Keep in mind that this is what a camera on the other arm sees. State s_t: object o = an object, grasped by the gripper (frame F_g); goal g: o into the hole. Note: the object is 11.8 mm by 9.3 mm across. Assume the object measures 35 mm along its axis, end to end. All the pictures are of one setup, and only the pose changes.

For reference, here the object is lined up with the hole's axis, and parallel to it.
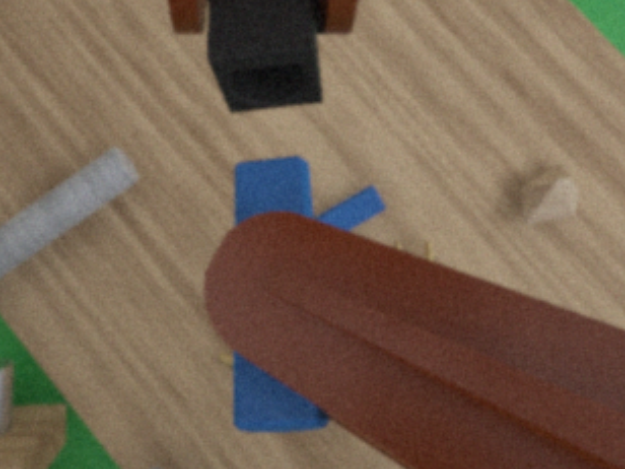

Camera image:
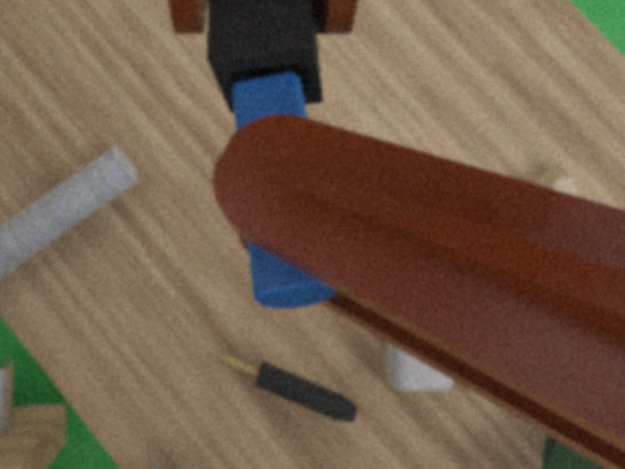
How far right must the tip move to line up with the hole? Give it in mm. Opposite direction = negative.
+0.4
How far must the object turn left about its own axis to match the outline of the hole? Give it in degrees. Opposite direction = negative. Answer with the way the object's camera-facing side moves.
0
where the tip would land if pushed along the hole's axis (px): (266, 83)
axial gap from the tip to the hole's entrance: 0.7 mm

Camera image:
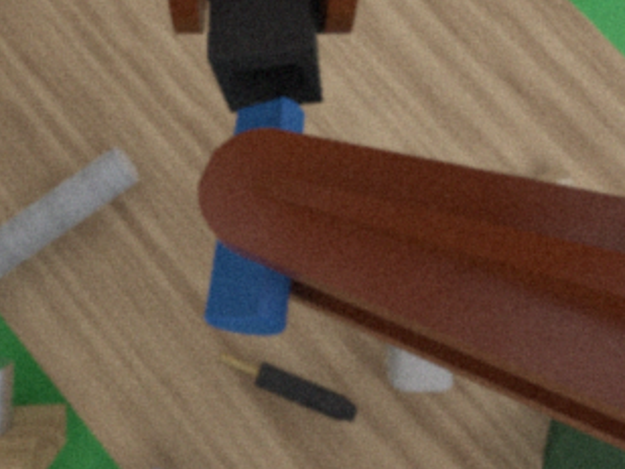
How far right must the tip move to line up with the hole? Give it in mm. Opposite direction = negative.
-0.3
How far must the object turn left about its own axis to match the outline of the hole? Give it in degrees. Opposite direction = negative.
-26
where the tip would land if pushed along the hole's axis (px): (270, 94)
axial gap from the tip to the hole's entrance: 3.3 mm

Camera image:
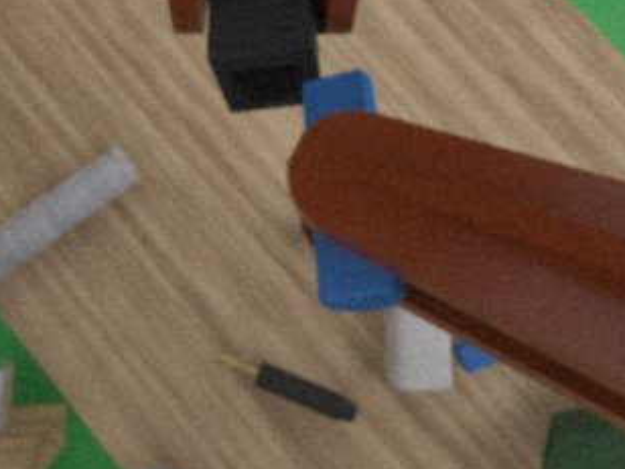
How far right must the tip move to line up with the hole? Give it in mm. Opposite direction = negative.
-11.5
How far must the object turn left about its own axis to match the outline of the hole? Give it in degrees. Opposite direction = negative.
-11
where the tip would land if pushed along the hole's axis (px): (335, 76)
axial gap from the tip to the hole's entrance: 1.5 mm

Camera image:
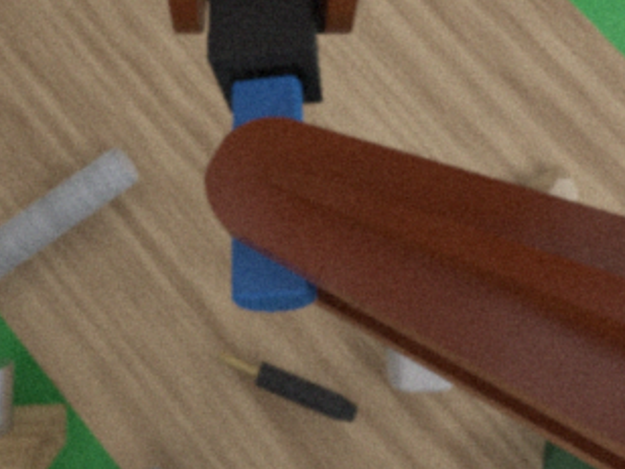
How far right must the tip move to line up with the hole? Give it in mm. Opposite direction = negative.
+0.4
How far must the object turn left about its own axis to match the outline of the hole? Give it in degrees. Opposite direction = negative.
0
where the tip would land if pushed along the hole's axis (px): (266, 83)
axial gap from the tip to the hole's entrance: 0.8 mm

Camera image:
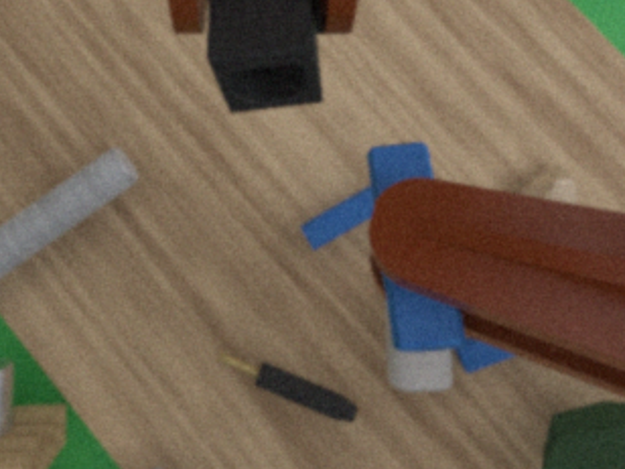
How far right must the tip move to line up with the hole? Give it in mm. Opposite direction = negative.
-21.7
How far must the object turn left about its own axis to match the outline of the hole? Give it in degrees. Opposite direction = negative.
+1
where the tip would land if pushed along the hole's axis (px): (394, 134)
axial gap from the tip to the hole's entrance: 3.3 mm

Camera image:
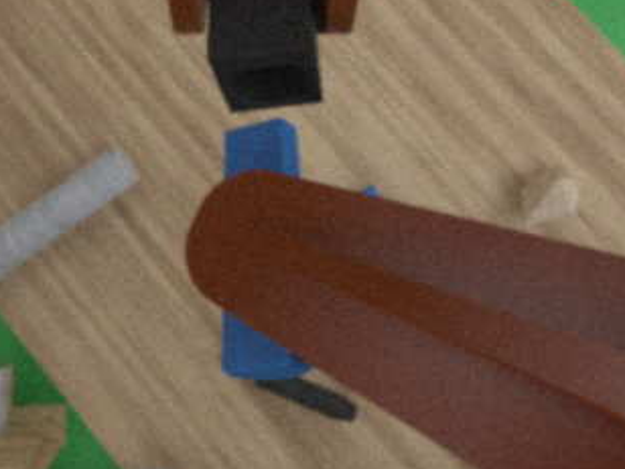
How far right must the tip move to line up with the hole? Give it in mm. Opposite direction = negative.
+1.6
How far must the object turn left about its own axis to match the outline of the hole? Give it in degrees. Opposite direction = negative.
-15
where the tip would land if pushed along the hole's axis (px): (259, 82)
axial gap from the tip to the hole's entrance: 9.6 mm

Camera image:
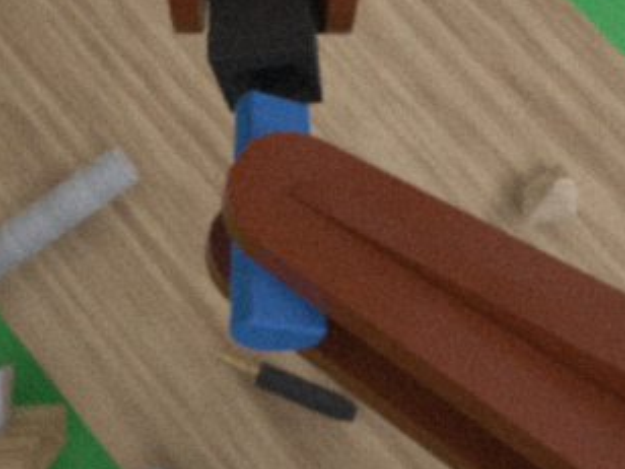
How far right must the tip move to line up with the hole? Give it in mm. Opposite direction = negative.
-0.4
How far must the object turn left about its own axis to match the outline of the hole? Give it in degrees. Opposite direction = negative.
+34
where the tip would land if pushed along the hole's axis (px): (270, 72)
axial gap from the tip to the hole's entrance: 7.0 mm
